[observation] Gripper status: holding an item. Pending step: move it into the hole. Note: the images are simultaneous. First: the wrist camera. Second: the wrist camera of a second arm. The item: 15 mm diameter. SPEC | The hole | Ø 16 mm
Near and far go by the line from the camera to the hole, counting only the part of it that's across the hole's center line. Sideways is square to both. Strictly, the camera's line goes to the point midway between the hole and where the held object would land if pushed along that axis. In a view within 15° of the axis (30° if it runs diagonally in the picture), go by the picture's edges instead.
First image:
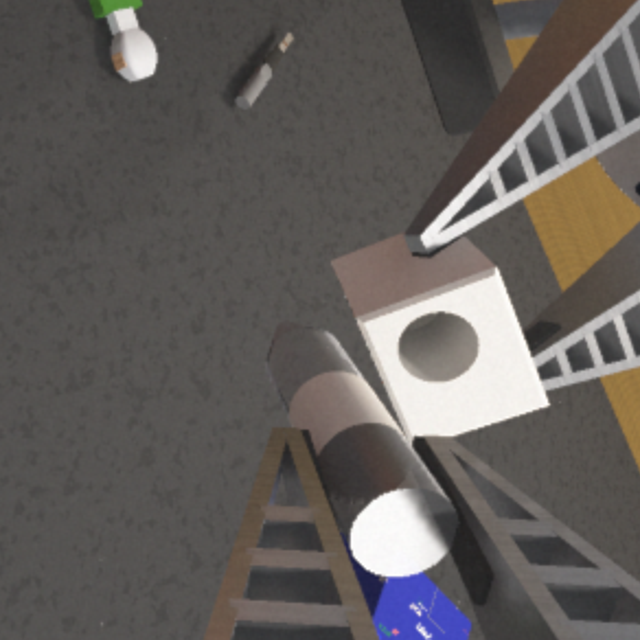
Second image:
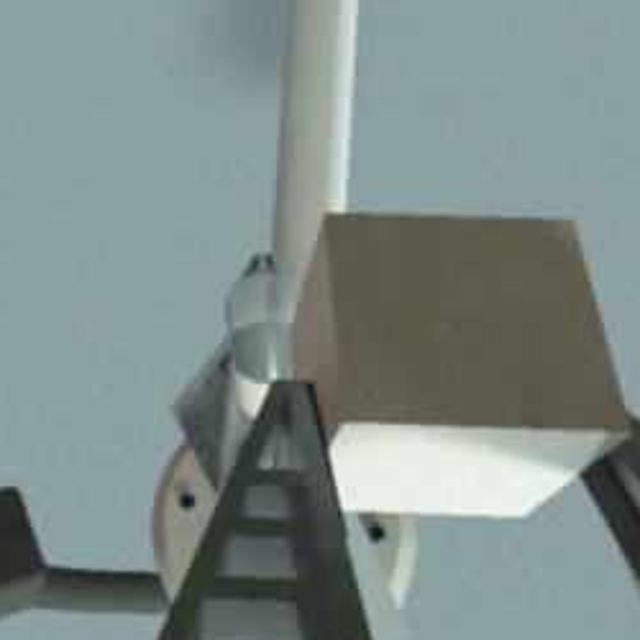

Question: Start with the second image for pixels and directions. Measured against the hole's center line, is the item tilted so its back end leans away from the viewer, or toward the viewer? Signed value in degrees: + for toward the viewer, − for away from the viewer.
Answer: 5

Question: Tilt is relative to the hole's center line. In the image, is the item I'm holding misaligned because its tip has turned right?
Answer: No

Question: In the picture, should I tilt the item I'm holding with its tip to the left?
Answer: No

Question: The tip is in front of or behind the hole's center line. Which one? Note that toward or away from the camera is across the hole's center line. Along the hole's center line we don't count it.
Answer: behind

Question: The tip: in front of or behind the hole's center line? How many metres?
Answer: 0.0195 m behind
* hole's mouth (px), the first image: (438, 347)
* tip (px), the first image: (284, 329)
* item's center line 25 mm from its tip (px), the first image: (322, 393)
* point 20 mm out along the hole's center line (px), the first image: (468, 395)
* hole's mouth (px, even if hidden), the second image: (366, 409)
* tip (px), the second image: (261, 261)
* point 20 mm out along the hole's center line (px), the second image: (344, 449)
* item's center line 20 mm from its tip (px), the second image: (266, 324)
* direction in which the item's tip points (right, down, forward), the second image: [-0.13, -0.68, -0.72]
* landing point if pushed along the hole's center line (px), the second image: (262, 259)
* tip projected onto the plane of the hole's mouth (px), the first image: (284, 328)

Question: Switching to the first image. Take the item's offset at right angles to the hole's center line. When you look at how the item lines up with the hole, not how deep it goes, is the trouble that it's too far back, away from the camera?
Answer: No

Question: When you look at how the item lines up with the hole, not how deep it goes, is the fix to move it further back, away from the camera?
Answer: Yes
